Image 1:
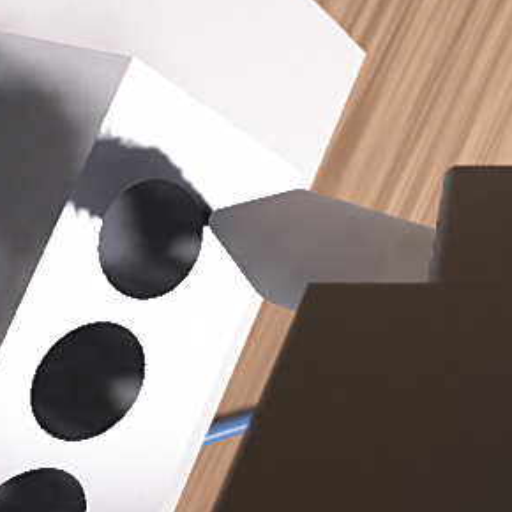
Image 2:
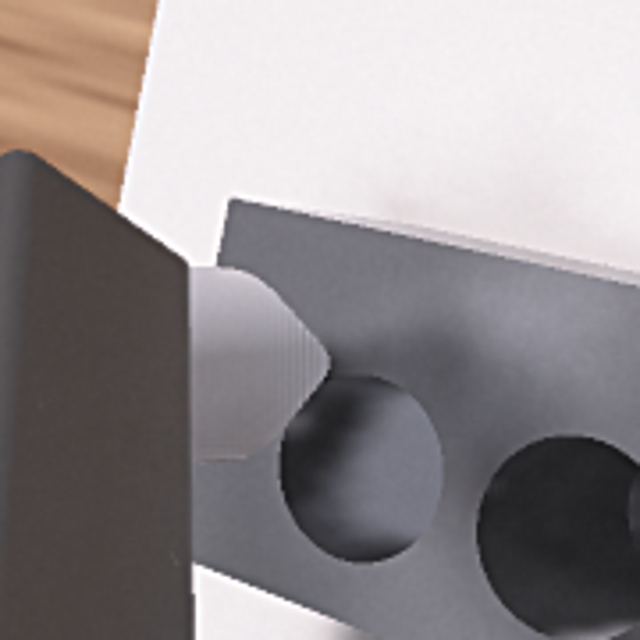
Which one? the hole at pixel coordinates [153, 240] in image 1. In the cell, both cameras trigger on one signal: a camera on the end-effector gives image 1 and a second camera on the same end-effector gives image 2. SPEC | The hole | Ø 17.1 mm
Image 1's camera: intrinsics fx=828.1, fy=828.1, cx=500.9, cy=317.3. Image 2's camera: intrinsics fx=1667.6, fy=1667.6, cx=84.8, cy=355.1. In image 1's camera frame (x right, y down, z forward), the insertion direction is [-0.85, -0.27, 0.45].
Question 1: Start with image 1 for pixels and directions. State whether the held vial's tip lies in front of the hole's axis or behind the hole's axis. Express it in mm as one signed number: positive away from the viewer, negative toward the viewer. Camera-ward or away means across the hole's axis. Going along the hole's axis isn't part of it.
9
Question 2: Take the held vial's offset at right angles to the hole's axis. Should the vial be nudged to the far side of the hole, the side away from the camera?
No
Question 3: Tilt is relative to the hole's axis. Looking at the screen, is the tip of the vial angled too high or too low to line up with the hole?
Too high
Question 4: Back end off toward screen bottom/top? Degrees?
Toward screen bottom, 2°
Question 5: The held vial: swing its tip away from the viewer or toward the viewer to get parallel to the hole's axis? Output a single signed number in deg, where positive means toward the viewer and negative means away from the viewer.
1
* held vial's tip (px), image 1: (219, 221)
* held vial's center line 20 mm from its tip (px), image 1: (318, 256)
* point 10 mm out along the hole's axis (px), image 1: (203, 257)
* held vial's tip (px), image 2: (309, 363)
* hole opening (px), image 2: (358, 468)
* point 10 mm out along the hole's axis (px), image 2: (297, 472)
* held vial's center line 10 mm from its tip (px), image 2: (249, 364)
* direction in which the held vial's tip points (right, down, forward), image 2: [0.62, -0.01, 0.78]
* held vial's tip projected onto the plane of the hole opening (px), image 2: (317, 363)
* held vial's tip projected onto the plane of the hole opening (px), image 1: (213, 219)
